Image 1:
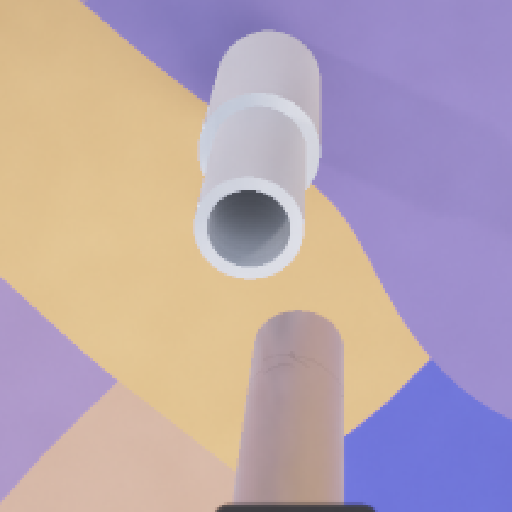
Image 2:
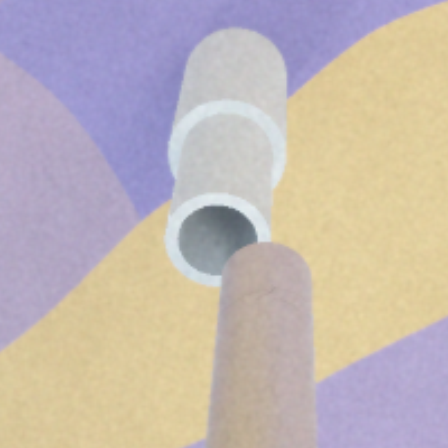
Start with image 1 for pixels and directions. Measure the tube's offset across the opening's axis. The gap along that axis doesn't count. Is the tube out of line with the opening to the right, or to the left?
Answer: right
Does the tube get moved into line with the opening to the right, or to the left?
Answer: left
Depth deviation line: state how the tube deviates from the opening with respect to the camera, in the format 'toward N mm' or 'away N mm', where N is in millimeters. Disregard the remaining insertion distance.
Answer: away 5 mm
